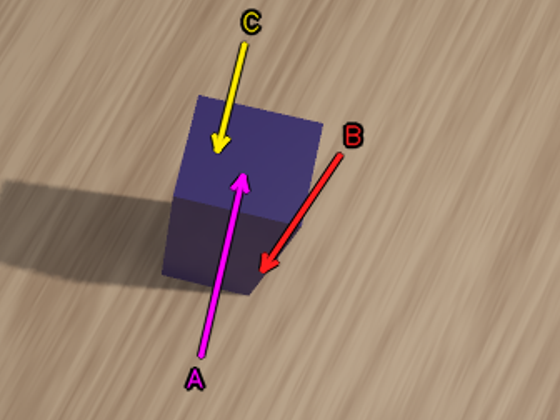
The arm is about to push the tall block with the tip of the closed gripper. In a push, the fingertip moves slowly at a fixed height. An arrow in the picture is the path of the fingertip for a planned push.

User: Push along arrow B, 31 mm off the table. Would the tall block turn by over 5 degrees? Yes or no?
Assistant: Yes
